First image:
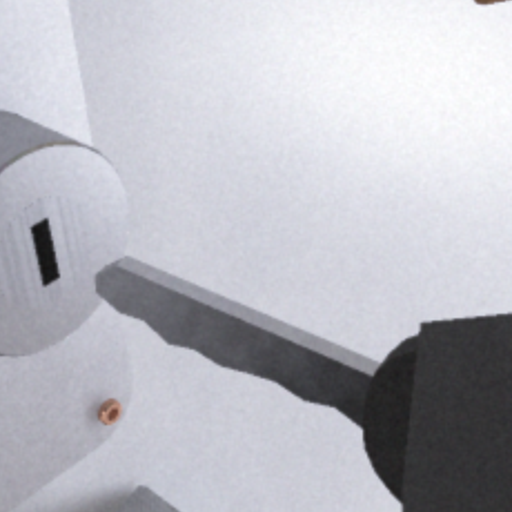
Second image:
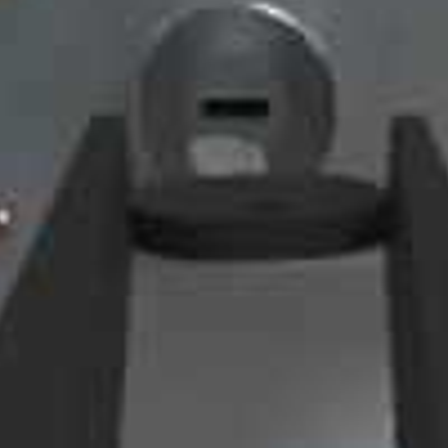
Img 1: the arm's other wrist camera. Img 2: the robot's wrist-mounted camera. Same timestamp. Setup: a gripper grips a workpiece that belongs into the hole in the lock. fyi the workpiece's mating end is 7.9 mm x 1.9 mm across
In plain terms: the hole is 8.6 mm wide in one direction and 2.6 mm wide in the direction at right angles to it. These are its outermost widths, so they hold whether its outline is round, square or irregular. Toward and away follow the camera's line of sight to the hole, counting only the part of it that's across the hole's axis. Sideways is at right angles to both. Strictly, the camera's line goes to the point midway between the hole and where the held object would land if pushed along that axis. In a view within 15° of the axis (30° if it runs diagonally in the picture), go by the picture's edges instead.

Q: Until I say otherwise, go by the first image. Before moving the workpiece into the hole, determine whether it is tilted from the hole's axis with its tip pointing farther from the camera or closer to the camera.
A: closer
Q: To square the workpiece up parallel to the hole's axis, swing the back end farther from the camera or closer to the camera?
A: closer
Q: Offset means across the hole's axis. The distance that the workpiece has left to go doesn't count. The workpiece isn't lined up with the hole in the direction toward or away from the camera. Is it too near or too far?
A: Too near
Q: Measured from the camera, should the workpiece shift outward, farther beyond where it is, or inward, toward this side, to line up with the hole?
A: Outward
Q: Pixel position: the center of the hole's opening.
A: [45, 252]
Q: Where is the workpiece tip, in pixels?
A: [100, 279]
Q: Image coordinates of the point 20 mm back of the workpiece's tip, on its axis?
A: [266, 353]
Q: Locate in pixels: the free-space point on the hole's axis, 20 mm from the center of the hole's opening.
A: [164, 322]
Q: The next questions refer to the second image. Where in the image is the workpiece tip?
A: [219, 146]
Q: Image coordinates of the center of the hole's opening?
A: [235, 109]
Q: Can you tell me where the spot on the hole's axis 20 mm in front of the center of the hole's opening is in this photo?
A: [230, 170]
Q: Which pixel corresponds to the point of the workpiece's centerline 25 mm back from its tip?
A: [239, 180]
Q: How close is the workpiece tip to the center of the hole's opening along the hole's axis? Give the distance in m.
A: 0.0110 m
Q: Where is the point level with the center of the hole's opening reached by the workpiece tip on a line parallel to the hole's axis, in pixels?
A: [222, 114]
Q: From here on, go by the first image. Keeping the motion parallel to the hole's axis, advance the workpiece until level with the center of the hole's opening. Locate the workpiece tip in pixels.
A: [38, 243]
